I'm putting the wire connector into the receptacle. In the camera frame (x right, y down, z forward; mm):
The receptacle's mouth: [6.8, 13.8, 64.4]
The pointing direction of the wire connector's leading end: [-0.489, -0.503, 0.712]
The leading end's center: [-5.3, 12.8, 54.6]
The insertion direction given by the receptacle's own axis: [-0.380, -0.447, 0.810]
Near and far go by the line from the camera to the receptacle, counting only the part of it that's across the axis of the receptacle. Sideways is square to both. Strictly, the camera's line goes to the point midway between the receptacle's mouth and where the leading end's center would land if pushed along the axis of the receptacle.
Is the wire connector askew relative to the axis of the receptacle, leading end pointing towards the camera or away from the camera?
towards
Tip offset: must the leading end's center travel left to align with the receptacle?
no
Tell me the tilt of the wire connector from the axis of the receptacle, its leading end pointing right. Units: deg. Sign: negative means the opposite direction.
-4
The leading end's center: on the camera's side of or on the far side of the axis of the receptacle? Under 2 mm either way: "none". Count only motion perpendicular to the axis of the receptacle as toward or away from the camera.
camera's side
